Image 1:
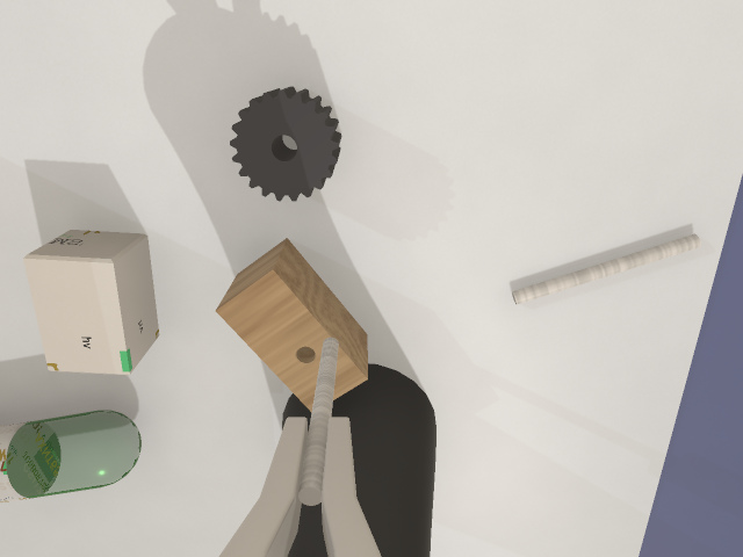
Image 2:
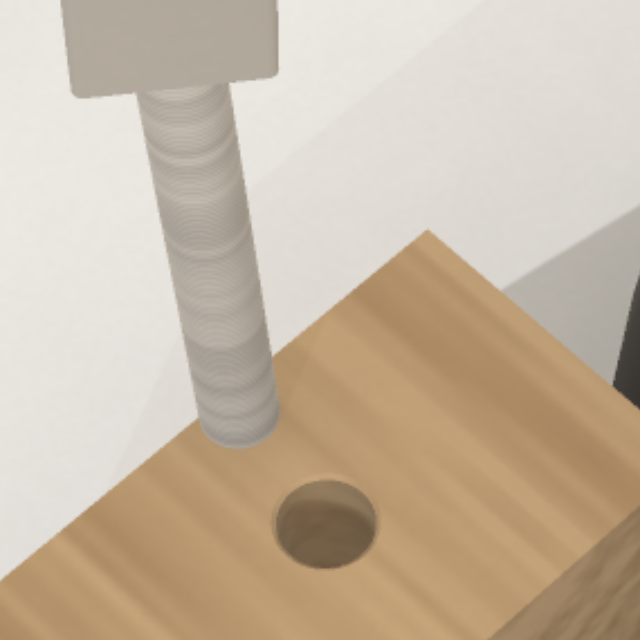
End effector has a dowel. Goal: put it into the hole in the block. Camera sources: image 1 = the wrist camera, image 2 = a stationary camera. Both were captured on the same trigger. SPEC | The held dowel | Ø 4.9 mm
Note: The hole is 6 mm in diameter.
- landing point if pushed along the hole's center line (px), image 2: [239, 415]
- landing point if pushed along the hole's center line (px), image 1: [330, 343]
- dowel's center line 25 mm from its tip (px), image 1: [325, 388]
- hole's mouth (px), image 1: [305, 355]
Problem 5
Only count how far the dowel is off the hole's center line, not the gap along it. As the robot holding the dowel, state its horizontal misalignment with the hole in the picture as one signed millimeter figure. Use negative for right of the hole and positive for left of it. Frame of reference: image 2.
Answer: +4.6 mm
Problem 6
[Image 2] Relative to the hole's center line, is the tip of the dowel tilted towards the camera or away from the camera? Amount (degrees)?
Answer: 0°
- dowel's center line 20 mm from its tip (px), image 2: [208, 235]
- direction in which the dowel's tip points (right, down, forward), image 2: [0.05, 0.49, 0.87]
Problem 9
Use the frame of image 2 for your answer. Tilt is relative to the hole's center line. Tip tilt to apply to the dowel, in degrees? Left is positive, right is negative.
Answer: +2°
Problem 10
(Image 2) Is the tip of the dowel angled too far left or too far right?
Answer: Too far right
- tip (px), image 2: [239, 413]
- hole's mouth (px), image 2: [326, 521]
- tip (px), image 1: [330, 344]
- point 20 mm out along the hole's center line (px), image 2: [313, 348]
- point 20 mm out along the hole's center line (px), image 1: [298, 392]
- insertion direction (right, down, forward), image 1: [0.00, -0.41, 0.91]
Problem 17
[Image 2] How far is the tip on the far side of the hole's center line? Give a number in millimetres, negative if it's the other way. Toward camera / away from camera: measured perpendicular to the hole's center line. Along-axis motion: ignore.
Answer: 7.9
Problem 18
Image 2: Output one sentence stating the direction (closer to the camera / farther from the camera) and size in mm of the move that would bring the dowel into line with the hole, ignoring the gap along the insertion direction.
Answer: Move it 7.9 mm closer to the camera.
